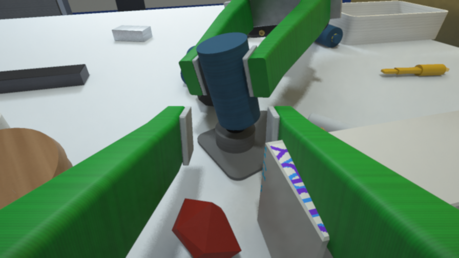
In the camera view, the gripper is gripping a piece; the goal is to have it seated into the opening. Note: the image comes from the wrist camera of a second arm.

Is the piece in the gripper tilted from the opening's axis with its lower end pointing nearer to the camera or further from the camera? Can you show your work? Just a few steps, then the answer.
Lower end at [241, 125]
30 mm back along its center line: [230, 79]
If it were straight, that would be at [242, 77]
The difference has a component of 1.2 px nearer to the camera
At about 0.82 px/mm, that's 1.2 / 0.82 = 1.5 mm
Its top leans asin(1.5 / 30) = 3° that way, so its lower end points further from the camera
So: Further
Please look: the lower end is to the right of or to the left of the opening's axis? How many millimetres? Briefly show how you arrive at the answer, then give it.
Lower end at [241, 125], opening at [235, 127]
Gap along the axis ≈ 2.9 mm
Pushed straight in, it lands at [241, 129]
Its miss has a component of 6.0 px to the right
Scale that way ≈ 1.68 px/mm
Offset = 6.0 / 1.68 = 3.6 mm
So: Right, 3.6 mm
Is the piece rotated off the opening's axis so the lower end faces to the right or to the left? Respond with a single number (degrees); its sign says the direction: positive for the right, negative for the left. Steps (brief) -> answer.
Lower end at [241, 125]
30 mm back along its center line: [230, 79]
If it were straight, that would be at [242, 77]
The difference has a component of 12.3 px to the left
At about 1.96 px/mm, that's 12.3 / 1.96 = 6.3 mm
Its top leans asin(6.3 / 30) = 12° that way, so its lower end points to the right
So: 12
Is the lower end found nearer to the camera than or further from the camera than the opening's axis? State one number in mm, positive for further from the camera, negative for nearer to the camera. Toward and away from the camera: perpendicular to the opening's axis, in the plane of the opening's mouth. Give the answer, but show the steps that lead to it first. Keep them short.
Lower end at [241, 125], opening at [235, 127]
Gap along the axis ≈ 2.9 mm
Pushed straight in, it lands at [241, 129]
Its miss has a component of 1.4 px nearer to the camera
Scale that way ≈ 0.99 px/mm
Offset = 1.4 / 0.99 = 1.4 mm
So: -1.4
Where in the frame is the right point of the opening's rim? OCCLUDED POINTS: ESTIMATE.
[244, 127]
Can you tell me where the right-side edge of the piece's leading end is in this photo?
[249, 123]
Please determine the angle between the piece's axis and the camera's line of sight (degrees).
53 degrees
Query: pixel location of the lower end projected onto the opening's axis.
[235, 123]
